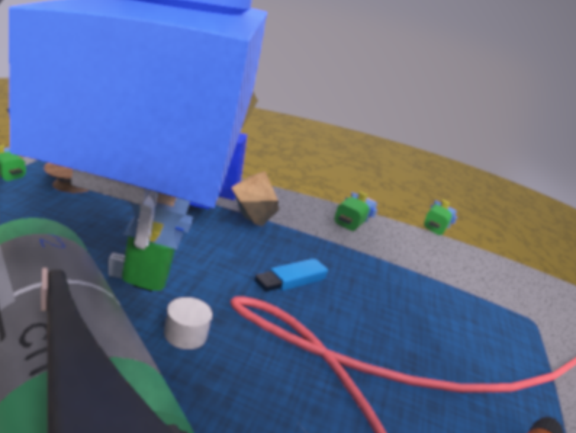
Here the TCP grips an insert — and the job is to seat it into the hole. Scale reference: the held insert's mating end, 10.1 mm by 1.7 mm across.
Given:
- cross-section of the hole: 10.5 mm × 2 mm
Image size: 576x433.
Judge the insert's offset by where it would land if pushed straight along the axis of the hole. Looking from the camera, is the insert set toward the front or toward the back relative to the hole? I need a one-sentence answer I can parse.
It is set toward the front.

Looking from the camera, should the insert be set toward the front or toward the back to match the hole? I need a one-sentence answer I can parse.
It should be set toward the back.

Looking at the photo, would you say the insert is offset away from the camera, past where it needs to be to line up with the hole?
No

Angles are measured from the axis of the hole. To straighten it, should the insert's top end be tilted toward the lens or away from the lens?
Away from the lens, 5 degrees.

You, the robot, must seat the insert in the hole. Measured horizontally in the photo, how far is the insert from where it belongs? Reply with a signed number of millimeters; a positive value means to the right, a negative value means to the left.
+12 mm

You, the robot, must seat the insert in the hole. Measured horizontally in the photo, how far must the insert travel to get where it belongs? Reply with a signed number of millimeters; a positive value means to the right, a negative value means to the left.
-12 mm

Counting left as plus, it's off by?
-12 mm

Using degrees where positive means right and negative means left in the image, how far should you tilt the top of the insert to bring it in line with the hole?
-4°

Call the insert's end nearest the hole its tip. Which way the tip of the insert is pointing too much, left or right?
It points too much to the left.

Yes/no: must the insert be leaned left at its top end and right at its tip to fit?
yes
